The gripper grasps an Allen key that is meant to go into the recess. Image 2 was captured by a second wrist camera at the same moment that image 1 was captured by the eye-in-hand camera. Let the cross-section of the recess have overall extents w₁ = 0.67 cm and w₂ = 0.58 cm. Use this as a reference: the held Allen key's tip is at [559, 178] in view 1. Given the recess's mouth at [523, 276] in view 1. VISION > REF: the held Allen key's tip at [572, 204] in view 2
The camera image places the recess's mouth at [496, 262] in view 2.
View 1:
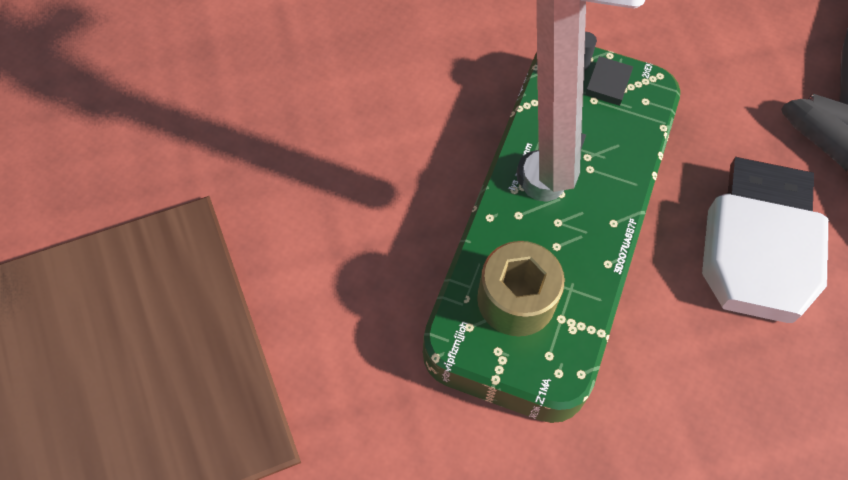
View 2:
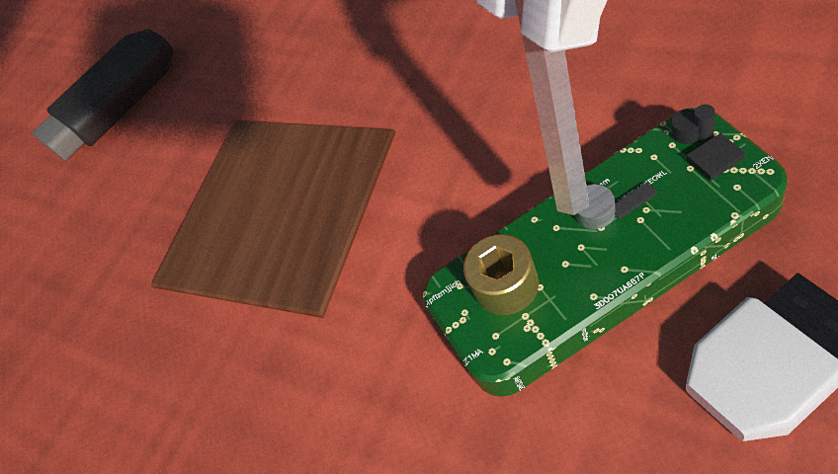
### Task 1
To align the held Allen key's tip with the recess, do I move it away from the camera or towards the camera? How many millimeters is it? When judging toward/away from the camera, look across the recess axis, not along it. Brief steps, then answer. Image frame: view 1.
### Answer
View 1: lower end at [559, 178], recess at [523, 276]
View 2: lower end at [572, 204], recess at [496, 262]
Let g be the gap along the axis, d the offset away from view 1's camera, and s the offset to the right in view 1
s ≈ 0.8 mm
In view 1 it looks 16.3 mm out along the axis: 0.43 g + 0.9 d - 0.01 s = 16.3
In view 2 it looks 16.5 mm across the axis (right is positive): 0.97 d + 0.26 s = 16.5
Solving: g = 2.8 mm, d = 16.8 mm
So: towards, 16.8 mm
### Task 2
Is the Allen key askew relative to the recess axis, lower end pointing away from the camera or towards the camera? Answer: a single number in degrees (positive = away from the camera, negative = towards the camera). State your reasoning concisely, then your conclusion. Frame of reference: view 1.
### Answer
Lower end at [559, 178]
30 mm back along its center line: [561, 25]
If it were straight, that would be at [598, 56]
The difference has a component of 24.5 px away from the camera
At about 6.14 px/mm, that's 24.5 / 6.14 = 4.0 mm
Its upper end leans asin(4.0 / 30) = 8° that way, so its lower end points towards the camera
So: -8
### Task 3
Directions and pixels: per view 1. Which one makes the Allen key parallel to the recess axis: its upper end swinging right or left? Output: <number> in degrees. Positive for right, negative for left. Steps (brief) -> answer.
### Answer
Lower end at [559, 178]
30 mm back along its center line: [561, 25]
If it were straight, that would be at [598, 56]
The difference has a component of 44.8 px left
At about 7.89 px/mm, that's 44.8 / 7.89 = 5.7 mm
Its upper end leans asin(5.7 / 30) = 11° that way, so its lower end points right
So: 11
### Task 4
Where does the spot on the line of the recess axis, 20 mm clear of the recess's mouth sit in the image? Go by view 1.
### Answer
[542, 213]
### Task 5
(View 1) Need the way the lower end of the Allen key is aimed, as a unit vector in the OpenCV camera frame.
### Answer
[0.11, 0.61, 0.79]
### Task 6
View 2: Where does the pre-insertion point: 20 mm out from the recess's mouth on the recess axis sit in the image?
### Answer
[470, 201]
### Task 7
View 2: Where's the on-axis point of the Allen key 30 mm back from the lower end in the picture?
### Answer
[546, 60]
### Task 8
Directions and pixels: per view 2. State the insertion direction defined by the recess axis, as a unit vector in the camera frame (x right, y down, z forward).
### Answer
[0.29, 0.51, 0.81]
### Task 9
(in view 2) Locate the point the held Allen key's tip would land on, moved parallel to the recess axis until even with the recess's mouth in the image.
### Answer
[574, 212]
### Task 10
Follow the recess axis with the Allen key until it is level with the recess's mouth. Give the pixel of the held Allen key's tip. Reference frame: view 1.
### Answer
[556, 186]
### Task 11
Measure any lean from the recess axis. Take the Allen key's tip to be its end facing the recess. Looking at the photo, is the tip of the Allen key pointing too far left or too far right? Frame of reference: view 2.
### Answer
It's pointing too far left.
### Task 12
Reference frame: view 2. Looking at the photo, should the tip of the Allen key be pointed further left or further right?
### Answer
It should be pointed further right.
